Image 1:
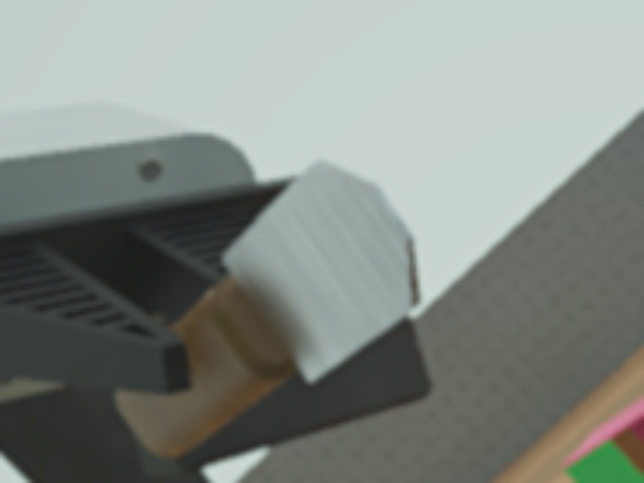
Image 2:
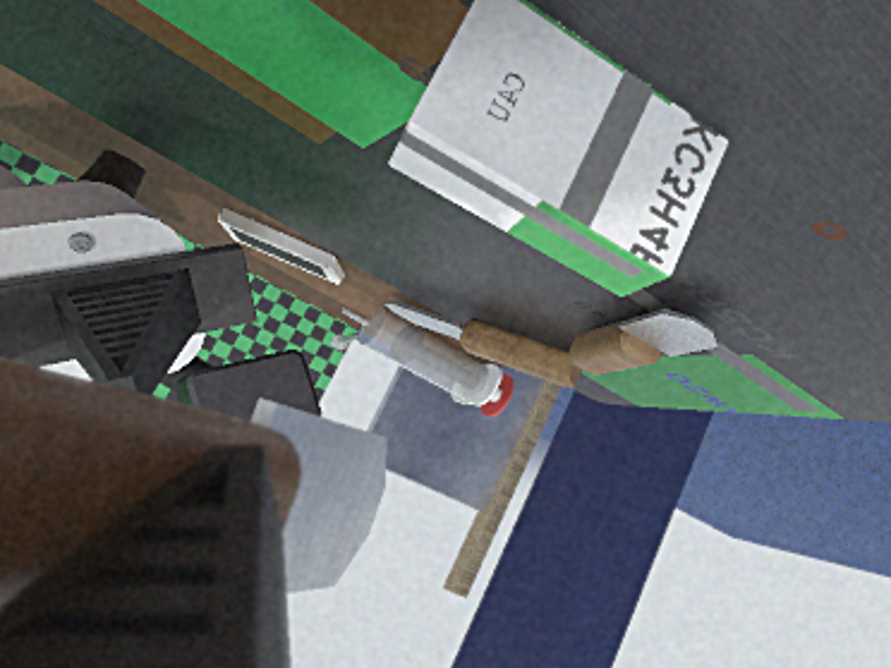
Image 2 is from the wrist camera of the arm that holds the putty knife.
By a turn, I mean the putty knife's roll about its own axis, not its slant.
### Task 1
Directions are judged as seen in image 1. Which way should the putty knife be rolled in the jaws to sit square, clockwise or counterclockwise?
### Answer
Clockwise

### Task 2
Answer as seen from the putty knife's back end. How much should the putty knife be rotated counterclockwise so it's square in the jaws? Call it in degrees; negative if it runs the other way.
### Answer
16

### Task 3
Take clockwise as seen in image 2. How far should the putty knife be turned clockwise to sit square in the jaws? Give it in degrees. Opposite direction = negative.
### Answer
-16

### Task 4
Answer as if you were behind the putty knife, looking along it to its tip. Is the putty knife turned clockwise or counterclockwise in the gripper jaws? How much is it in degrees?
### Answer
16° clockwise
